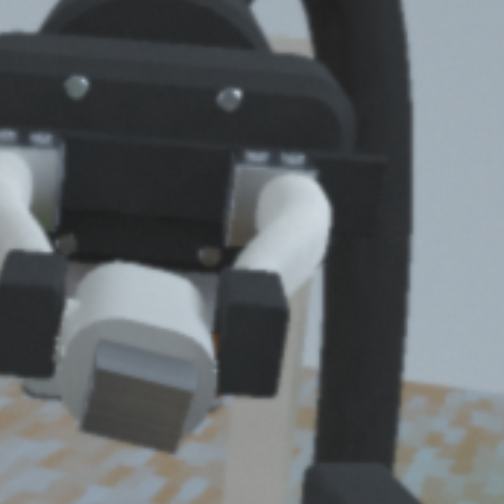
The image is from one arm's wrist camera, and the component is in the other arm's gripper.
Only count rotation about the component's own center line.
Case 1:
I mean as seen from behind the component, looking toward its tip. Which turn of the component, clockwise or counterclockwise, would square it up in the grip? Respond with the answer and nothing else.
Clockwise
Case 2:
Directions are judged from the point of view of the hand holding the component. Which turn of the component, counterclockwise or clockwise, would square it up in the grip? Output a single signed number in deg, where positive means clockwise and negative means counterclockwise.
10
